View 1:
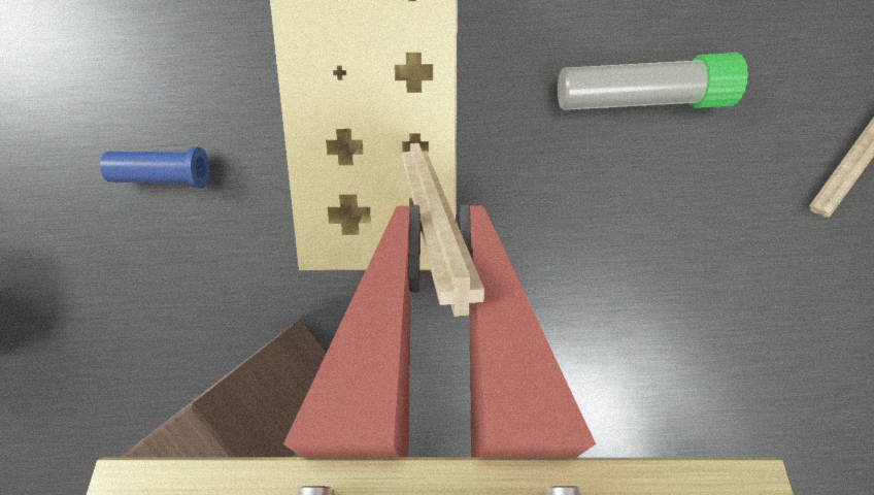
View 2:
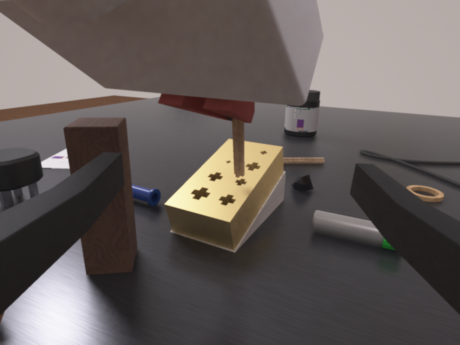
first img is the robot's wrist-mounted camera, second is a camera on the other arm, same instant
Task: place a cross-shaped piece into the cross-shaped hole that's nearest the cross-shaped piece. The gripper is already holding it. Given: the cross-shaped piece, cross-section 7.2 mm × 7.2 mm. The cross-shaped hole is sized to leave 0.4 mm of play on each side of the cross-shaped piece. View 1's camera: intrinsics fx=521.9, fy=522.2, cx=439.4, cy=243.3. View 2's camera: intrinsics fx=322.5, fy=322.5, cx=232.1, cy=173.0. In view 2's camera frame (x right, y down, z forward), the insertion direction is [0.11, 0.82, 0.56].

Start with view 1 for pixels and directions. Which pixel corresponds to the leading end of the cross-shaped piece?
[414, 155]
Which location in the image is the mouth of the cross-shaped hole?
[415, 147]
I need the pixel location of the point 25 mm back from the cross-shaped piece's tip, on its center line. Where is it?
[424, 185]
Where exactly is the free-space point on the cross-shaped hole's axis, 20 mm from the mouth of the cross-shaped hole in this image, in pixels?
[412, 159]
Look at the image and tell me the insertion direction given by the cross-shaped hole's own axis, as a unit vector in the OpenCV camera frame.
[0.00, -0.34, 0.94]
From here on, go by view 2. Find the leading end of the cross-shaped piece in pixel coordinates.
[239, 174]
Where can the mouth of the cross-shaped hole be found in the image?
[240, 182]
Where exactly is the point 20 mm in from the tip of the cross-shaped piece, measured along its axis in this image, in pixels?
[238, 152]
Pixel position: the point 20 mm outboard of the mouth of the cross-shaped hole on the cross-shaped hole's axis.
[238, 158]
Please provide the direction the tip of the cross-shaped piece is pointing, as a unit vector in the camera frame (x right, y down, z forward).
[0.03, 0.72, 0.69]
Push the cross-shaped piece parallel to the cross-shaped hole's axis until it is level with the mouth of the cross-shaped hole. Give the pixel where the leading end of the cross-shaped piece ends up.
[240, 183]
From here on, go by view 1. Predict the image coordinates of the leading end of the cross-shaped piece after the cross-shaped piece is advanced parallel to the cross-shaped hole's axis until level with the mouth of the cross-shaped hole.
[415, 150]
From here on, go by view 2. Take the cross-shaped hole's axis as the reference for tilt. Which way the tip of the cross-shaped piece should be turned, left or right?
It should be turned to the right.
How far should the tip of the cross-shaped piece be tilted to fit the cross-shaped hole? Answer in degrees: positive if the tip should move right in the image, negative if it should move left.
+4°
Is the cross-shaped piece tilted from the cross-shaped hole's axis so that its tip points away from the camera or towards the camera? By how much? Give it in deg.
10 degrees away
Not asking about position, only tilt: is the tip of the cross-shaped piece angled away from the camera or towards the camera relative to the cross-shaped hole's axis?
Away
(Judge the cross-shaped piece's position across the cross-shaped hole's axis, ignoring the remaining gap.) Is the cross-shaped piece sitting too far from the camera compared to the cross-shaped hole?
No
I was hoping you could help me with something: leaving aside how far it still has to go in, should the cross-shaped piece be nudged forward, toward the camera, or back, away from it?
back
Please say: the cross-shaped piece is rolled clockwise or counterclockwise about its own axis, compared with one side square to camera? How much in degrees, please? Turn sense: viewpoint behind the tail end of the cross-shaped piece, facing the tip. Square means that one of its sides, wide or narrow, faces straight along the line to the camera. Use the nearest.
Can't tell exactly from this view: probably between 61 degrees clockwise and 21 degrees clockwise. A closer look or another angle would help.
